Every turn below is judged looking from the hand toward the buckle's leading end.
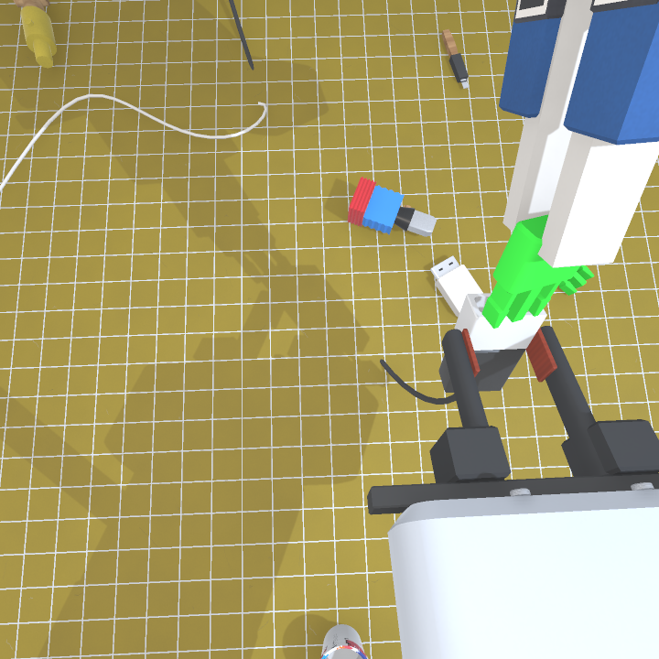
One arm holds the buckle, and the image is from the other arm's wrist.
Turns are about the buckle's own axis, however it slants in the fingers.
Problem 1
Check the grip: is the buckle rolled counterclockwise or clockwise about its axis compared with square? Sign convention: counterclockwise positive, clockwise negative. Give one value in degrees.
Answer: +17
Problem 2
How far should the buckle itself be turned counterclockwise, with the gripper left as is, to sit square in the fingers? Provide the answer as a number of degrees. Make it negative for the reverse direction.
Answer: -17
